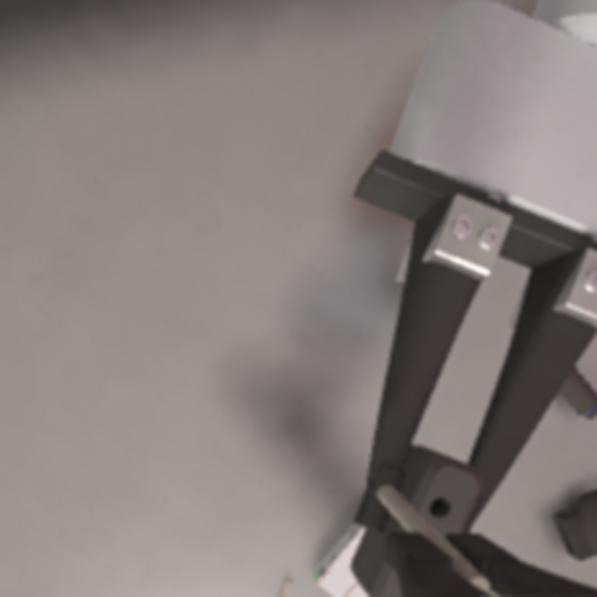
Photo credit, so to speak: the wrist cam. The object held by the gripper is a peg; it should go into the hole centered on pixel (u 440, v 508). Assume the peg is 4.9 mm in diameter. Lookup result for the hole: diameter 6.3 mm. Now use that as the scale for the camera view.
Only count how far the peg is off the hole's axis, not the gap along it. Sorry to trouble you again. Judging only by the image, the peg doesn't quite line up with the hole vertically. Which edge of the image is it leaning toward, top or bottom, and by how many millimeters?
Top, 4.5 mm

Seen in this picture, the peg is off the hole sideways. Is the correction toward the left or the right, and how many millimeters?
Toward the right, 15.8 mm

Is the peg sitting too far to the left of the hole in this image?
Yes

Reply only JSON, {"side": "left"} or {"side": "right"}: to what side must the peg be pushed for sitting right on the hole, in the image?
{"side": "right"}

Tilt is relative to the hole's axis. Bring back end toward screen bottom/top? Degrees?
Toward screen top, 5°

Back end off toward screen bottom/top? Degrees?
Toward screen bottom, 5°
